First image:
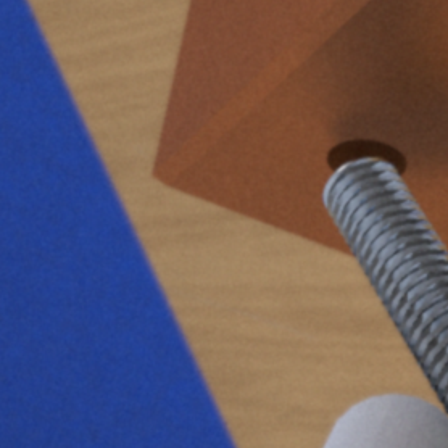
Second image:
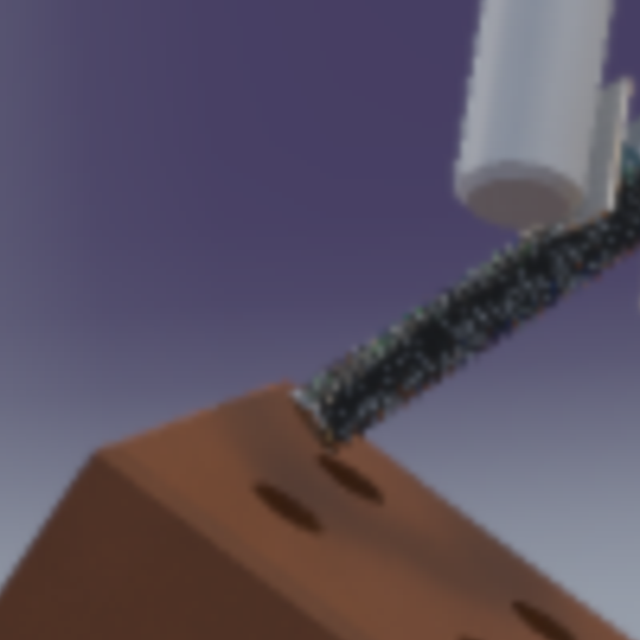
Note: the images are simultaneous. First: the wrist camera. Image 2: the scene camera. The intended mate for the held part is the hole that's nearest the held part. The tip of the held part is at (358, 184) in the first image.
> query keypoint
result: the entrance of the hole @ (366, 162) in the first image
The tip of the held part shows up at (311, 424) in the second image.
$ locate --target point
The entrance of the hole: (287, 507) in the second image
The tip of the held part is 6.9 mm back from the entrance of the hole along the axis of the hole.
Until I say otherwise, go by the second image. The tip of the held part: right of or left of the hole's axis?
Left
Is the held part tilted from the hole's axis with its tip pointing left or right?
Left
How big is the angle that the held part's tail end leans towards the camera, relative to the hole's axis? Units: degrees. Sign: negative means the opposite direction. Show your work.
If it were straight, the held part would be seen about 76° from end-on
It's seen about 99° from end-on
Its tail end leans 99 - 76 = 23° farther from the camera, so its tip points closer to the camera
Answer: -23
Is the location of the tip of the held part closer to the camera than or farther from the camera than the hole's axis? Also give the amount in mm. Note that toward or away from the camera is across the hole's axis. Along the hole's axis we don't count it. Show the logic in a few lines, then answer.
The second image: tip at (311, 424), hole at (287, 507)
The first image: tip at (358, 184), hole at (366, 162)
Let g be the gap along the axis, d the offset away from the second image's camera, and s the offset to the right in the second image
s ≈ -2.8 mm
In the second image it looks 8.2 mm out along the axis: 0.96 g + 0.26 d = 8.2
In the first image it looks 2.3 mm out along the axis: 0.84 g - 0.51 d + 0.19 s = 2.3
Solving: g = 6.9 mm, d = 5.9 mm
Answer: Farther, 5.9 mm
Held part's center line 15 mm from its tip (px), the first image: (424, 291)
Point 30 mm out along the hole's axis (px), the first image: (337, 431)
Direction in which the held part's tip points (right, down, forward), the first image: [-0.48, -0.64, 0.60]
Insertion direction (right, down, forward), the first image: [0.03, -0.84, 0.55]
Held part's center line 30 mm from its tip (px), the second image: (556, 259)
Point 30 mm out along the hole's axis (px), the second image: (457, 263)
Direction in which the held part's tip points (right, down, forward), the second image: [-0.82, 0.56, -0.11]
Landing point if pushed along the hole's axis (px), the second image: (273, 479)
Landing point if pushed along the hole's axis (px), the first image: (365, 127)
